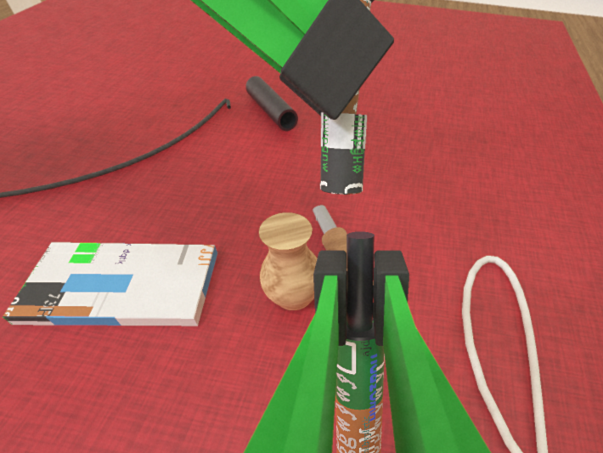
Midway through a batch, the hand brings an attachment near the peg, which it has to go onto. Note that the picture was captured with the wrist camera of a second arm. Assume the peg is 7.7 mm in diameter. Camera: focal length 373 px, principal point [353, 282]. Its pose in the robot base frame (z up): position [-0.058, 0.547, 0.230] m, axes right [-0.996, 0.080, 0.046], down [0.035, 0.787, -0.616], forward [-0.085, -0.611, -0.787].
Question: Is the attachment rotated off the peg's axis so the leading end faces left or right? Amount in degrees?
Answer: left, 3 deg
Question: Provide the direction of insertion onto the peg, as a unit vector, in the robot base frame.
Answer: [0.00, 0.50, -0.87]
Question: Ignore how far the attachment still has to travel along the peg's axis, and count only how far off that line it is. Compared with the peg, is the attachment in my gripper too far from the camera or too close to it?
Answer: It's too far from the camera.
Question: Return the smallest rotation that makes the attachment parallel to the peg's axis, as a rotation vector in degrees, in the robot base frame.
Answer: [1, 2, 1]
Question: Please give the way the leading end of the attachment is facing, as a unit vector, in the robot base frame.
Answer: [0.05, 0.48, -0.88]
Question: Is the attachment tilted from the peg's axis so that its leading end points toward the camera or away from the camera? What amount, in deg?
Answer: away, 1 deg
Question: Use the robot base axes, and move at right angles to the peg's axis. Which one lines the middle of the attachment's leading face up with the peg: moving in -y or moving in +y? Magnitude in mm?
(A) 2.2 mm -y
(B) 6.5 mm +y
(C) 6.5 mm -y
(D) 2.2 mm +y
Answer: B
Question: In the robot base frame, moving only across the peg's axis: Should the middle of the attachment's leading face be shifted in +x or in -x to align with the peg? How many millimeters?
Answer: -x, 4.6 mm
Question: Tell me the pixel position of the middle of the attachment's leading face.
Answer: [341, 190]
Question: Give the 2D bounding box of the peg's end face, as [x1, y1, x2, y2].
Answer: [346, 231, 374, 238]
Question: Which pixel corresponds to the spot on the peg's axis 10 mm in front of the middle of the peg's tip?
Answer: [360, 198]
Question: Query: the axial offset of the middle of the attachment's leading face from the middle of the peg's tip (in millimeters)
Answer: 10.9 mm
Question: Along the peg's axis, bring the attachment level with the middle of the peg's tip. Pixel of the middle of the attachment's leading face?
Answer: [341, 228]
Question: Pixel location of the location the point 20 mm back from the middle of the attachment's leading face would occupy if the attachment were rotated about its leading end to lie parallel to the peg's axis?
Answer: [340, 112]
